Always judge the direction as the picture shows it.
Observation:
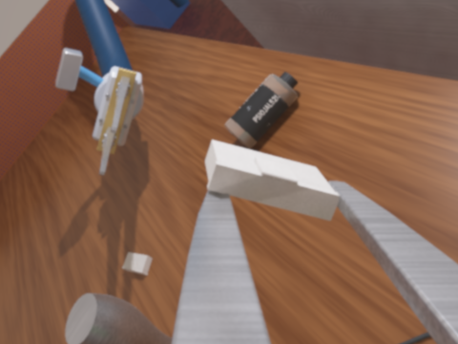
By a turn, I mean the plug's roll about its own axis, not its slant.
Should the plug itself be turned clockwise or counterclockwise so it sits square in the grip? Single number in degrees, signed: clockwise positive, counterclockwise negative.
-16
